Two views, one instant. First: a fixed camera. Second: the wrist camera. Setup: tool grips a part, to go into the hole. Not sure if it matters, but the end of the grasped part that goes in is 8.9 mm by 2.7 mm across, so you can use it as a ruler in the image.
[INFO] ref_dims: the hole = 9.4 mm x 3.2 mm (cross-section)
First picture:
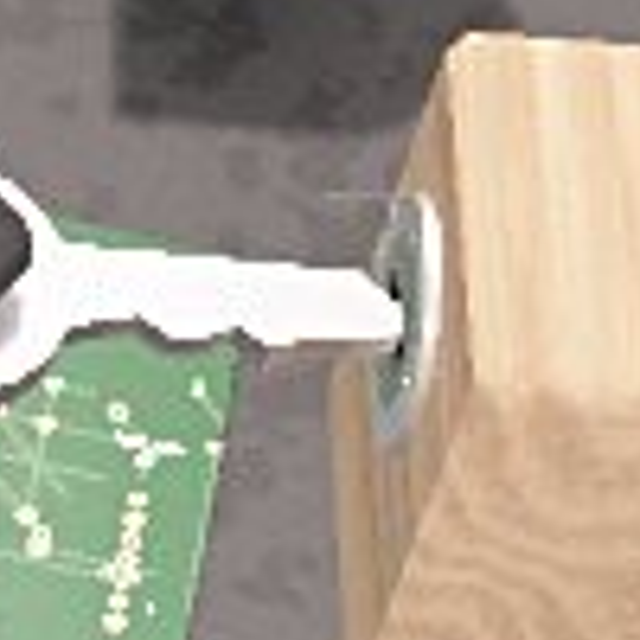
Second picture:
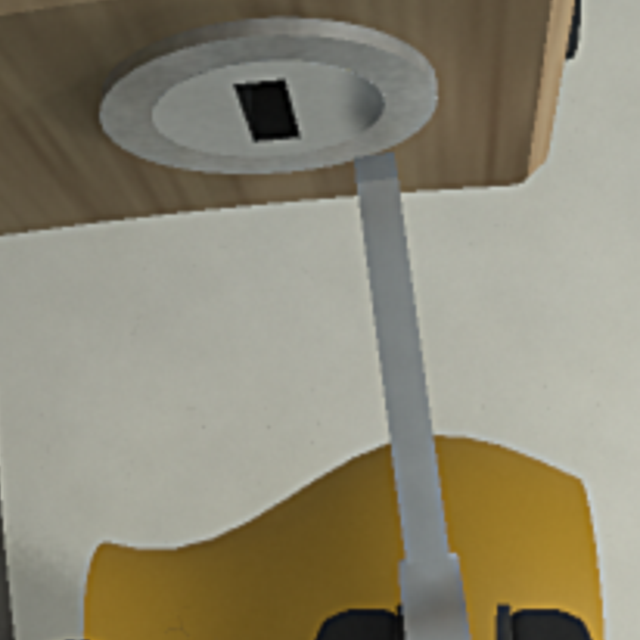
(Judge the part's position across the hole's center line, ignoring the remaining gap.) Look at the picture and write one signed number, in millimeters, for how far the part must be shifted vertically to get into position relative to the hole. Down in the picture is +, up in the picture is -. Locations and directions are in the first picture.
-0.7 mm
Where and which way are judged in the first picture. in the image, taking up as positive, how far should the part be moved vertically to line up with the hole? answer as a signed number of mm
+0.7 mm
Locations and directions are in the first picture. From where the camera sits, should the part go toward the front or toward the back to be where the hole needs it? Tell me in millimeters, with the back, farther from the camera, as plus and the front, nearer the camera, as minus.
+8.8 mm
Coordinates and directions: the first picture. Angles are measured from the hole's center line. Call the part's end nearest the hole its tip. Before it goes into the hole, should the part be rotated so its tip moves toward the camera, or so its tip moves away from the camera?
It should be rotated so its tip moves toward the camera.
